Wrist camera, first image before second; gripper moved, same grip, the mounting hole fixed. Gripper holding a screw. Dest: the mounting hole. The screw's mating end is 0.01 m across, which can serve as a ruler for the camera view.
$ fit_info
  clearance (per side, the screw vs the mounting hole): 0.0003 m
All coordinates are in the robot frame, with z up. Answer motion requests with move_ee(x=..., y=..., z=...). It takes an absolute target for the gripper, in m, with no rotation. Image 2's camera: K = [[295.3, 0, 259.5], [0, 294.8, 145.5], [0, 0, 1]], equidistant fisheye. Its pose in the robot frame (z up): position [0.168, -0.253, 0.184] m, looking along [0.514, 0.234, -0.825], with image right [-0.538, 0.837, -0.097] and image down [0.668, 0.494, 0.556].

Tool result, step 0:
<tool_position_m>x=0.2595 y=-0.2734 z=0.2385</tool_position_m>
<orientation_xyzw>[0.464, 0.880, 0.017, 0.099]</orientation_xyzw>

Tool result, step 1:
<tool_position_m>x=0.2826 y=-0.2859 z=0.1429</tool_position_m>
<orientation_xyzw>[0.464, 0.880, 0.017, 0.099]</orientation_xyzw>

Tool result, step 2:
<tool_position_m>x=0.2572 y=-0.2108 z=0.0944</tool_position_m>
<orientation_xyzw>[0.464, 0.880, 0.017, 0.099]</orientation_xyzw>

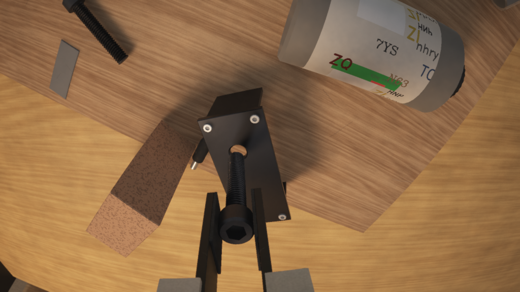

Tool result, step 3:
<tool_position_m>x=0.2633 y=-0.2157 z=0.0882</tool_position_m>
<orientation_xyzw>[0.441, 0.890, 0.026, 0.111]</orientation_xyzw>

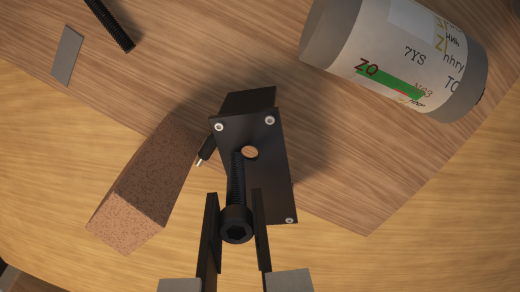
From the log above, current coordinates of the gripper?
x=0.2633 y=-0.2157 z=0.0882

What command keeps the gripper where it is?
move_ee(x=0.2633, y=-0.2157, z=0.0882)

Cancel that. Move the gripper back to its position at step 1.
move_ee(x=0.2826, y=-0.2859, z=0.1429)
